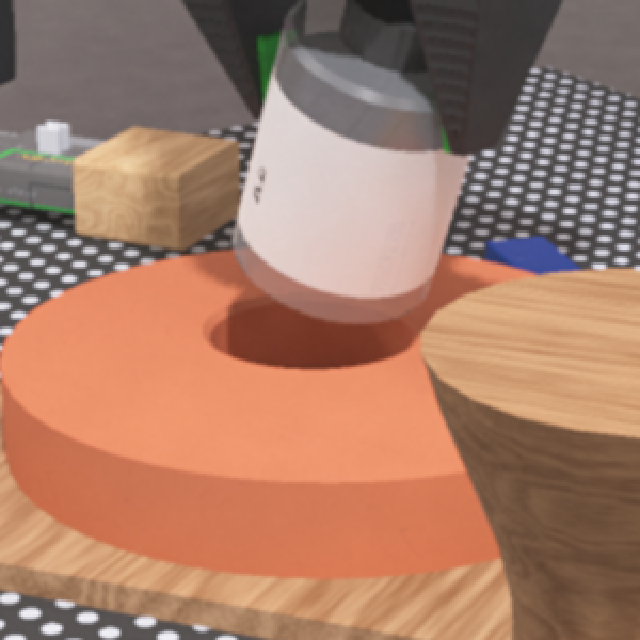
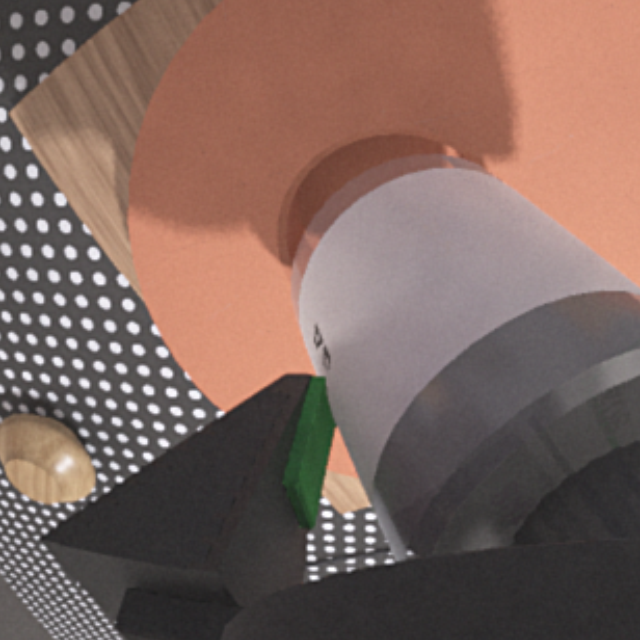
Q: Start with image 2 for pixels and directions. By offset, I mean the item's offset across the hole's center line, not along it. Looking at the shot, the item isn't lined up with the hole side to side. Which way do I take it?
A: Left
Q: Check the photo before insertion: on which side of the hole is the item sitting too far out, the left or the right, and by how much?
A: The right, 3.9 mm
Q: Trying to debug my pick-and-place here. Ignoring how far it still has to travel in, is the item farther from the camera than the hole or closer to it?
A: Closer
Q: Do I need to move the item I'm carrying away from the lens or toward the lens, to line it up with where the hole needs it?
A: I need to move it away from the lens.
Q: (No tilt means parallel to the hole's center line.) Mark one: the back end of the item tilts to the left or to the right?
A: right
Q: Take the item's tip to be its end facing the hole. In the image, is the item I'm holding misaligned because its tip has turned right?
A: No
